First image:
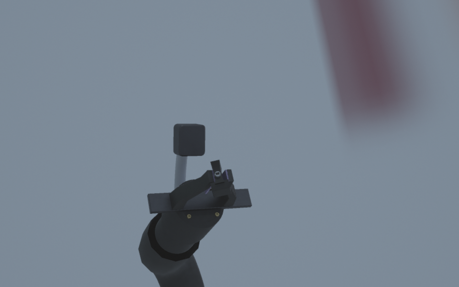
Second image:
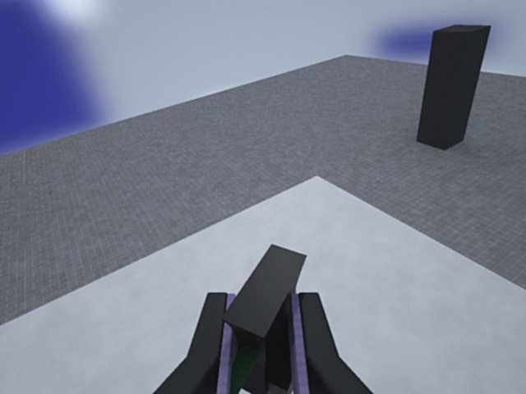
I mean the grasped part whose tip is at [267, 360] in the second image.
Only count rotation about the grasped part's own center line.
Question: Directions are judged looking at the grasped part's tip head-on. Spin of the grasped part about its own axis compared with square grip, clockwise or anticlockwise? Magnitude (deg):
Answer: anticlockwise, 26 deg
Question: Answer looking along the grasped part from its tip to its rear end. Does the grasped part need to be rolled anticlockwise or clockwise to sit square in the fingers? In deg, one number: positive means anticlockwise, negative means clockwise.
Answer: -26
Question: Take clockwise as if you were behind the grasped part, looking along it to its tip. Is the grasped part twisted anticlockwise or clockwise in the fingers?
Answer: clockwise
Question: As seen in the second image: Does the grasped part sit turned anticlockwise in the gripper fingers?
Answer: no
